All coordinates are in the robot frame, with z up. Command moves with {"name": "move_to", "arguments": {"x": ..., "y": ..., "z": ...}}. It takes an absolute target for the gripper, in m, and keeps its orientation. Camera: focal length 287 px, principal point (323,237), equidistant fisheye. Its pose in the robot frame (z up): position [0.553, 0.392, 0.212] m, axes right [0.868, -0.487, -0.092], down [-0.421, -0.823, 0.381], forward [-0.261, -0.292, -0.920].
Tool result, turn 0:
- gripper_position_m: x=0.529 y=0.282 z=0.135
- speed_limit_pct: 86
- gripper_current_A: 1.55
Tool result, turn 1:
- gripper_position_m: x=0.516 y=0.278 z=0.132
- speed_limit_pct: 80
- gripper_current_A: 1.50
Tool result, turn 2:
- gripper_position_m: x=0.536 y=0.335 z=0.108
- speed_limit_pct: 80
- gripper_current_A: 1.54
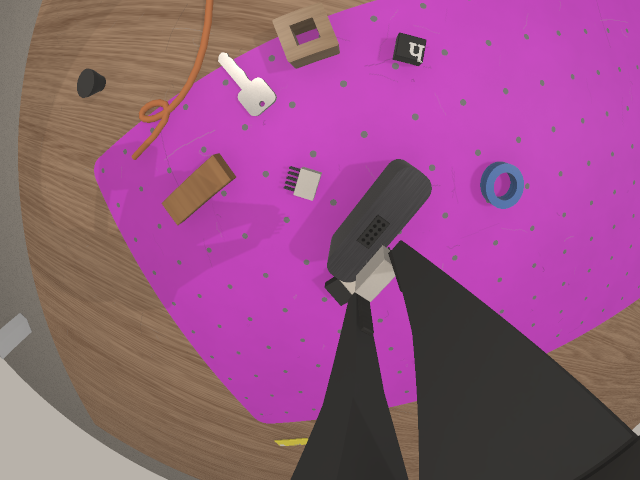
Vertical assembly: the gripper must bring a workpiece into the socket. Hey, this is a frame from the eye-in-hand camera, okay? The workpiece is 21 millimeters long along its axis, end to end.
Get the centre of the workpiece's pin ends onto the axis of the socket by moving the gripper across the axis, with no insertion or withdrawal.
{"name": "move_to", "arguments": {"x": 0.536, "y": 0.333, "z": 0.108}}
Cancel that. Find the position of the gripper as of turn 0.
x=0.529 y=0.282 z=0.135
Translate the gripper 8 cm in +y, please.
{"name": "move_to", "arguments": {"x": 0.536, "y": 0.415, "z": 0.108}}
